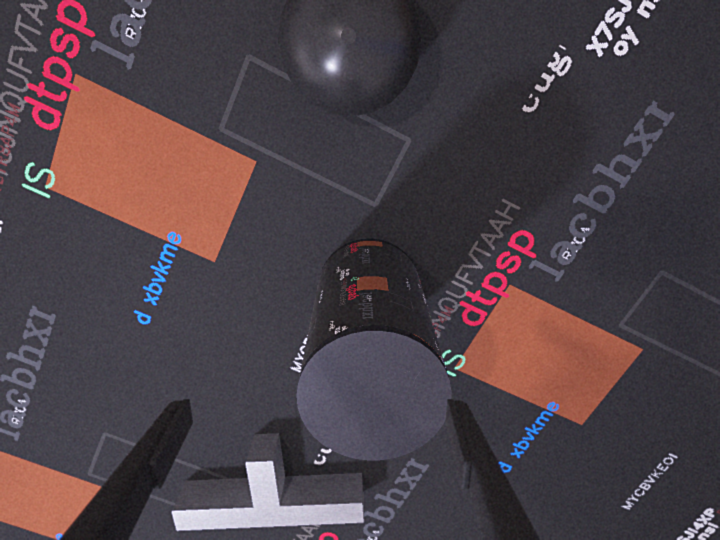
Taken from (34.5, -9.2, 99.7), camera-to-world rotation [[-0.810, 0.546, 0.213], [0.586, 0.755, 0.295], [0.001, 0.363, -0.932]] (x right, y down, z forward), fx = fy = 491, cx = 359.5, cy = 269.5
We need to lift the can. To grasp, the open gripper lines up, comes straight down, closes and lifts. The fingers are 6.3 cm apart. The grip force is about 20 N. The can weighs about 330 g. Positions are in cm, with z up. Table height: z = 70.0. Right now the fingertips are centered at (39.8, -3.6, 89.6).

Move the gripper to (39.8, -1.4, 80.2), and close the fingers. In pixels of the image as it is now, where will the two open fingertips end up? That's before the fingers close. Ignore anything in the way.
(293, 308) and (436, 308)

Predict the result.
It slips out as the fingers close.
